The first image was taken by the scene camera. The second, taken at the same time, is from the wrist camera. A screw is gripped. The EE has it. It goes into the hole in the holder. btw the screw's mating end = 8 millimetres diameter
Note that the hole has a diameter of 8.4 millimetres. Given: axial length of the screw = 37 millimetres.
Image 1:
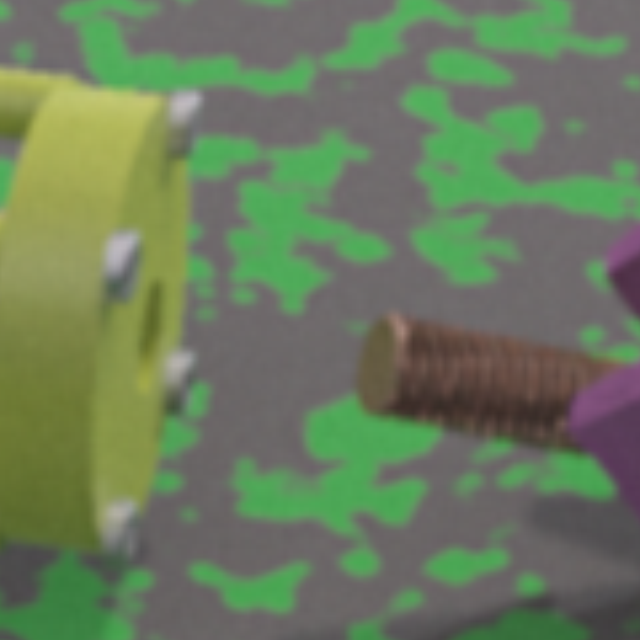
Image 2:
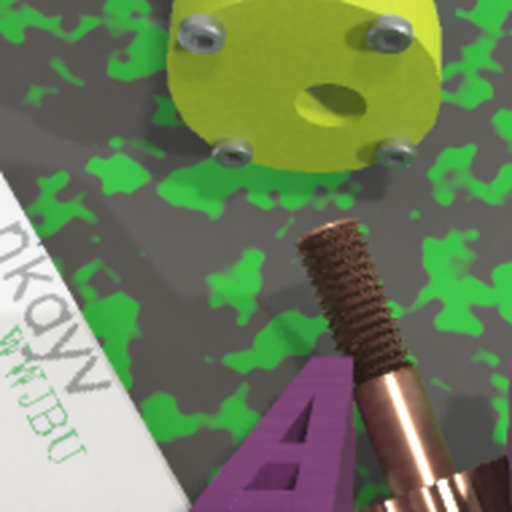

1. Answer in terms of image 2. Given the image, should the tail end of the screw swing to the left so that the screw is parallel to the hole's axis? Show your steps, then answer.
Tip at (326, 230)
30 mm back along its center line: (423, 482)
If it were straight, that would be at (317, 487)
The difference has a component of 109.6 px to the right
At about 9.42 px/mm, that's 109.6 / 9.42 = 11.6 mm
Its tail end leans asin(11.6 / 30) = 23° that way, so its tip points to the left
Final answer: Yes
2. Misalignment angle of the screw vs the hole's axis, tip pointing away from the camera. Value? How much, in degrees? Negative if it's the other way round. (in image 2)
-17
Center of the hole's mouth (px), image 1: (150, 335)
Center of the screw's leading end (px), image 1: (375, 364)
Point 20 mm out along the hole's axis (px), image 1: (420, 370)
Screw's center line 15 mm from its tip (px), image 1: (562, 400)
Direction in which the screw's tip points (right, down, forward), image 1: [-0.94, -0.17, -0.29]
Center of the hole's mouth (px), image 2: (331, 105)
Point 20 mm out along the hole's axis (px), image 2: (325, 256)
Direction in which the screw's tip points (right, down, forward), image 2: [-0.36, -0.93, 0.06]
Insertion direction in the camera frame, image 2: [0.00, -0.92, 0.39]
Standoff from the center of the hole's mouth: 16.7 mm
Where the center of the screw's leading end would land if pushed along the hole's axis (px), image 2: (331, 105)
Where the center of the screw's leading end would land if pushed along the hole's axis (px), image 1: (150, 335)
